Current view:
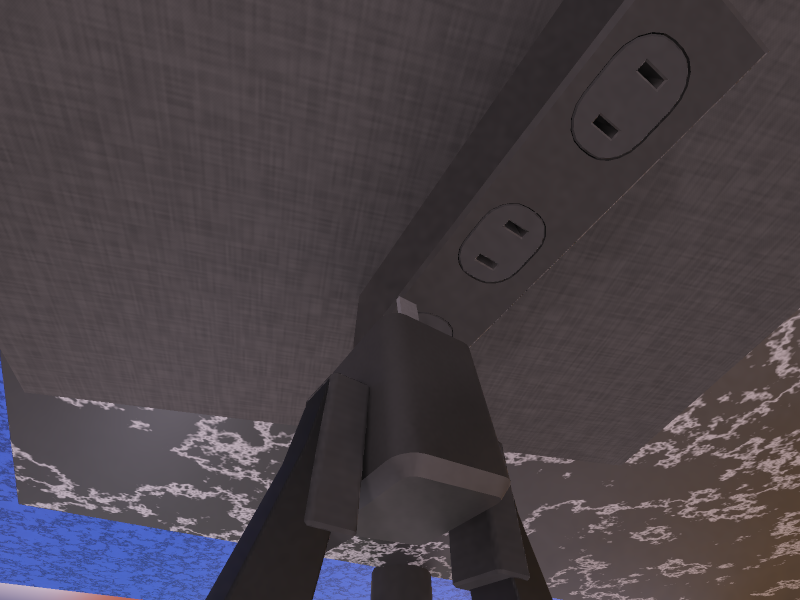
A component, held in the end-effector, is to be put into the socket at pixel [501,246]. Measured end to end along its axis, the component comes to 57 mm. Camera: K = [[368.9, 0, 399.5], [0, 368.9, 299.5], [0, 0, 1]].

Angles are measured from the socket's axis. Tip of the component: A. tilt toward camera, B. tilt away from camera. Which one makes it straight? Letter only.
B

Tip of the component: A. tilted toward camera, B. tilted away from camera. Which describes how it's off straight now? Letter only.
A

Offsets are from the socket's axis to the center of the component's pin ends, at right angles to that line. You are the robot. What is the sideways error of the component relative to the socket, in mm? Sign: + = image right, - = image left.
-35.5 mm

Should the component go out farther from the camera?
No

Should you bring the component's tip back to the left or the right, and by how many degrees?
The right, 3°

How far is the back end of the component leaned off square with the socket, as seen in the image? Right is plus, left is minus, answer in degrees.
3°

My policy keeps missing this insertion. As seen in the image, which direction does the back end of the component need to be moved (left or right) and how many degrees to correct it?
Left, 3 degrees

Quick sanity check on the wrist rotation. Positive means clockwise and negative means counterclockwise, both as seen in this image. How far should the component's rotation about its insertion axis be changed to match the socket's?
-3°
